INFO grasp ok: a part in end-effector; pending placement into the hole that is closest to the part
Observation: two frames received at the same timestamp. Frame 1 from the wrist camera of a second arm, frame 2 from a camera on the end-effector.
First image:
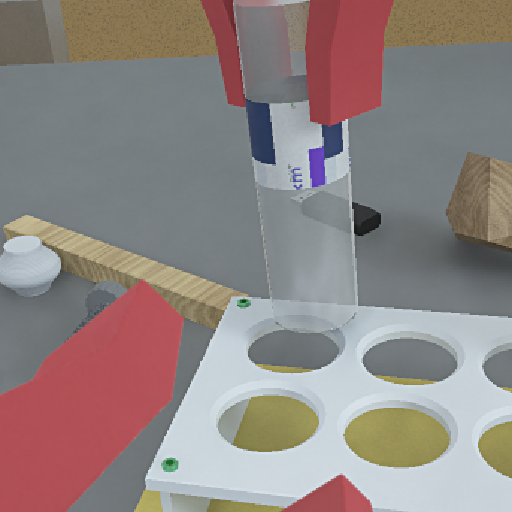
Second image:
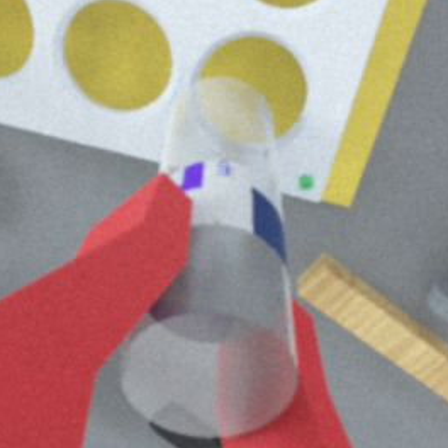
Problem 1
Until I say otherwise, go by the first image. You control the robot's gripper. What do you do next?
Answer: Swing the part's tail end 4.4° right and 4.1° closer to the camera, pivoting on its tip. Move the part 7.4 mm left and 6.6 mm closer to the camera. Then slide it straight in.
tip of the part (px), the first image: (315, 314)
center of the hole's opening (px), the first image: (292, 342)
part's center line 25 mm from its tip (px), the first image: (308, 240)
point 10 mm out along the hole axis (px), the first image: (292, 316)
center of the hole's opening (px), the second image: (251, 95)
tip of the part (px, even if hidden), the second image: (221, 126)
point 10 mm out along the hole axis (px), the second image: (249, 108)
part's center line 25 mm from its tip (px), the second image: (219, 171)
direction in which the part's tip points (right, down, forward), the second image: [0.00, -0.62, 0.79]
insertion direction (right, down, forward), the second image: [0.07, -0.56, 0.83]
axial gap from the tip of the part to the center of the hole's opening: 6.4 mm
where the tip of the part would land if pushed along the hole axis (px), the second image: (223, 118)
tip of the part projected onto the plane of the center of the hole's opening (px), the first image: (315, 330)
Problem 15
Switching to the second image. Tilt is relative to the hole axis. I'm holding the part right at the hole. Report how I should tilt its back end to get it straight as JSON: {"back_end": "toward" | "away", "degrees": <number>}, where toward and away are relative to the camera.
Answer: {"back_end": "toward", "degrees": 3.2}
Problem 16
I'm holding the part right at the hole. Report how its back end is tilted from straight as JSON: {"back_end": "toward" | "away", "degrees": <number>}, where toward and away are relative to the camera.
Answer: {"back_end": "away", "degrees": 3.2}
